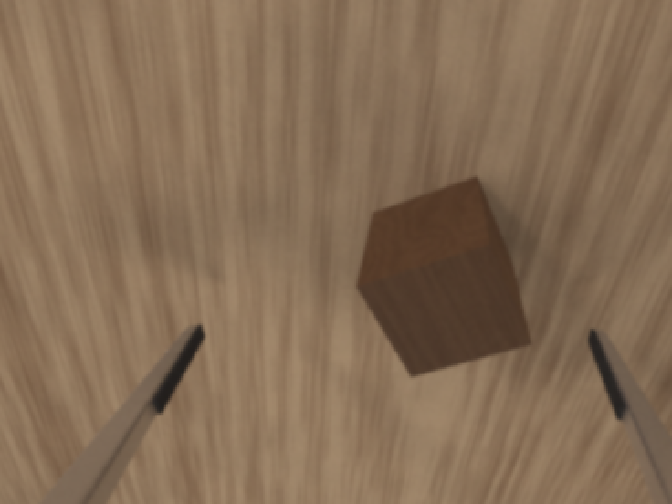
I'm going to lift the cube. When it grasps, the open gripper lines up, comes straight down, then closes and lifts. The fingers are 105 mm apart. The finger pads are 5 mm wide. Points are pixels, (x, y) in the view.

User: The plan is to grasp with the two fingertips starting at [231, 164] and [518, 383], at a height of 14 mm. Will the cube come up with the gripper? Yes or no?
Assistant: No
